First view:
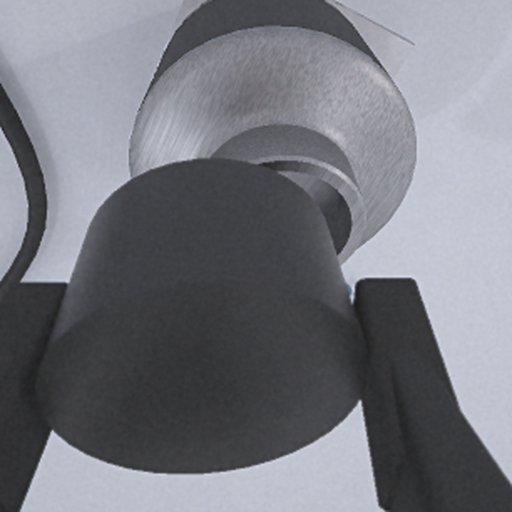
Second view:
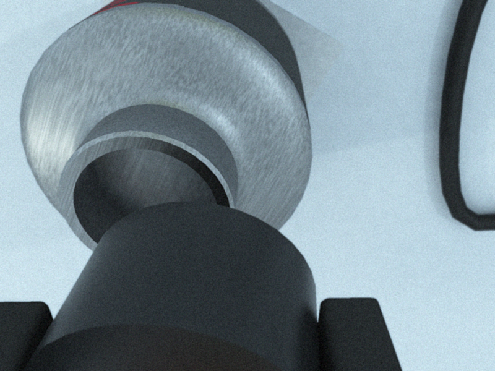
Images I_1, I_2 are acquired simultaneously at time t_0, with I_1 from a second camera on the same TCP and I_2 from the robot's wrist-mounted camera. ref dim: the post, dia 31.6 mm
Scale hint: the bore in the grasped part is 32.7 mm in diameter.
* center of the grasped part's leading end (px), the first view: [212, 258]
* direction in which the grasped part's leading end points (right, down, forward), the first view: [-0.12, -0.53, 0.84]
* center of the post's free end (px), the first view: [281, 230]
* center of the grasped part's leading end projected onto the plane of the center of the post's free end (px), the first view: [216, 206]
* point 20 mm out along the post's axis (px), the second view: [112, 297]
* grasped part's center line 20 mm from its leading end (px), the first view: [211, 384]
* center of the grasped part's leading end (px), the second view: [202, 291]
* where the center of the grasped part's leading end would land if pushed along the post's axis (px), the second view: [211, 240]
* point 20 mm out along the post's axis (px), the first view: [291, 321]
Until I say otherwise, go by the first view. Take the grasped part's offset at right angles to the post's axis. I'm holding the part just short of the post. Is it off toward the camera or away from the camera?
It's off toward the camera.
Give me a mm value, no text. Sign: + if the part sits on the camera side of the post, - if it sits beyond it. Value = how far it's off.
6
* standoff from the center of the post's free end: 13 mm
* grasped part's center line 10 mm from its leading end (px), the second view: [190, 344]
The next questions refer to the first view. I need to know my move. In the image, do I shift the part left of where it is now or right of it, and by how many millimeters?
Right of it, 12 mm
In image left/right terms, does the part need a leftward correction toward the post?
No
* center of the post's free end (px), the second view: [146, 212]
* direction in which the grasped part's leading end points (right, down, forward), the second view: [0.10, -0.54, 0.83]
